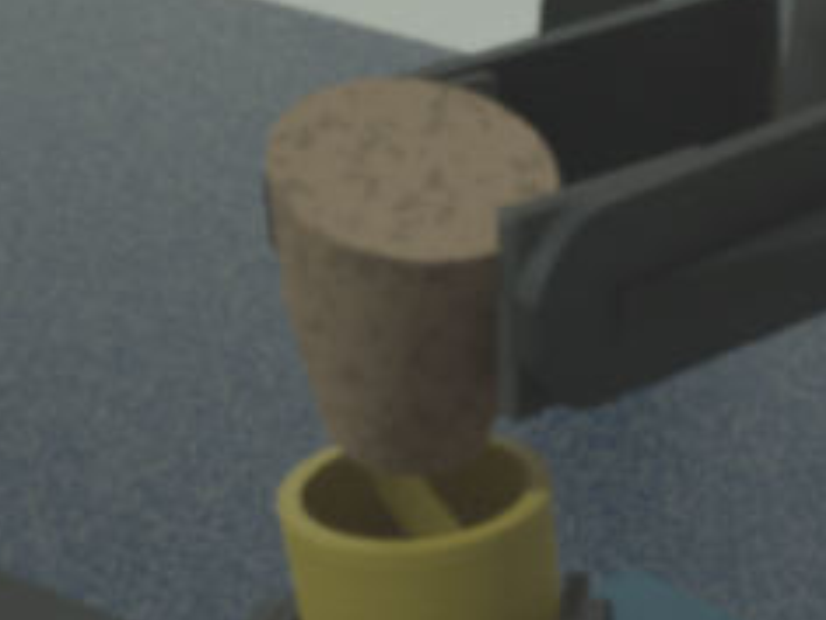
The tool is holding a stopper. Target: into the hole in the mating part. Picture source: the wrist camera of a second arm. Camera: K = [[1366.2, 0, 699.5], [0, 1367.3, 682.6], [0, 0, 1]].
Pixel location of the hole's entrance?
[416, 484]
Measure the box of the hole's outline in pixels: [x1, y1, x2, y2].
[299, 435, 530, 540]
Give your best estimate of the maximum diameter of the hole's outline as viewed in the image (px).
232 px
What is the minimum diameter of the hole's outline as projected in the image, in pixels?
103 px
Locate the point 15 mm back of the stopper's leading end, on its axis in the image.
[412, 267]
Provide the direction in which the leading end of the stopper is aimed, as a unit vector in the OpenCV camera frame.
[-0.19, 0.55, 0.81]
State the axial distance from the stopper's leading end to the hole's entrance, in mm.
5 mm
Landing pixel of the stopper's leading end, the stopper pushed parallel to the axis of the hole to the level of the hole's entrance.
[415, 464]
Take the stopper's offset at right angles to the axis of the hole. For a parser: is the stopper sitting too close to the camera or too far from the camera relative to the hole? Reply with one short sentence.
It is too far from the camera.
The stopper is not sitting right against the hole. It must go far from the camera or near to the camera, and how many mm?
Near to the camera, by 4 mm.
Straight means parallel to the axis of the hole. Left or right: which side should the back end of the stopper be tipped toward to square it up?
Left
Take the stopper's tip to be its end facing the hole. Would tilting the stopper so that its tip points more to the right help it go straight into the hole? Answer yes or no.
yes
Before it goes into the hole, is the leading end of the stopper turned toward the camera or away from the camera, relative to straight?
away
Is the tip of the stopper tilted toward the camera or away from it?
away
